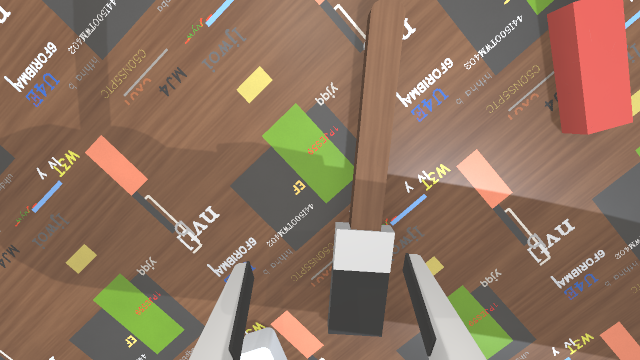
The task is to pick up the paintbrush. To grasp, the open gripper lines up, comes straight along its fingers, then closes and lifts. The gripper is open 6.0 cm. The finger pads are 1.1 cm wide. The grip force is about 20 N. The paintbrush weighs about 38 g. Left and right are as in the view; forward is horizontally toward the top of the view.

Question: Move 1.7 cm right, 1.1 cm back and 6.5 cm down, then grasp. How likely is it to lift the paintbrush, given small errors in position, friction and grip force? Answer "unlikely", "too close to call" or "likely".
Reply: likely

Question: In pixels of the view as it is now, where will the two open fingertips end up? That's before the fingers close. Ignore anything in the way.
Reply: (303, 235) and (401, 230)
